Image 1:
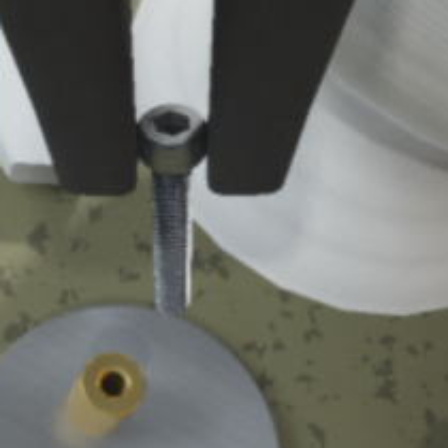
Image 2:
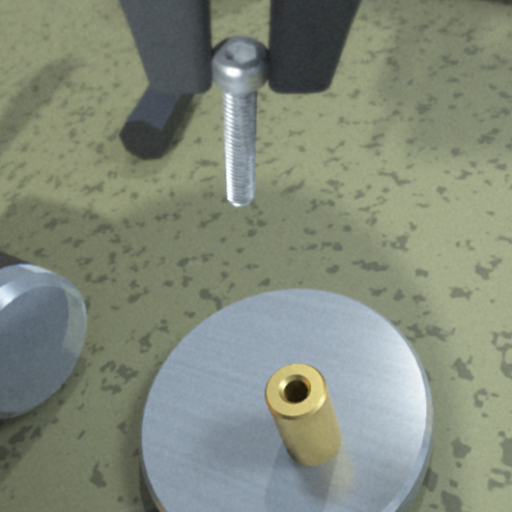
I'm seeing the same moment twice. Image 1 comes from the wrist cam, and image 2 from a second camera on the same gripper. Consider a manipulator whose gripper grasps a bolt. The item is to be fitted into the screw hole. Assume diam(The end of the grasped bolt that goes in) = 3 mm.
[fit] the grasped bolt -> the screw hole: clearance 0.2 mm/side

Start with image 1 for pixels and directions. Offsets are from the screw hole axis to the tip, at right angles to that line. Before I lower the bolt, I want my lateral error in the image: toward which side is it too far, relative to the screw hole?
The left.
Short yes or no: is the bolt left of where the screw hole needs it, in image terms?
Yes
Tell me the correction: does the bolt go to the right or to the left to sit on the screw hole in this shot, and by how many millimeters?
To the right, 1.2 millimeters
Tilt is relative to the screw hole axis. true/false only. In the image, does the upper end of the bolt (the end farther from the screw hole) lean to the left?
true
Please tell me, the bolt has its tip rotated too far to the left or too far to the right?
Too far to the right.
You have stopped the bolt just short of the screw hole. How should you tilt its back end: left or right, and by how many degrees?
Right, 14.4°
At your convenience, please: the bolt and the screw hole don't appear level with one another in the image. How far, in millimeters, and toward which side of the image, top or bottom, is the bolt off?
Toward the bottom, 1.9 mm
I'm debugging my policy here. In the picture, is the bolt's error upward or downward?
Downward
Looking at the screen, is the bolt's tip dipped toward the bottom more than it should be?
Yes
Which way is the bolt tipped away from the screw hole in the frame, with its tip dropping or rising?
dropping
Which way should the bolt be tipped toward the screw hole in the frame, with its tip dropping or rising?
rising
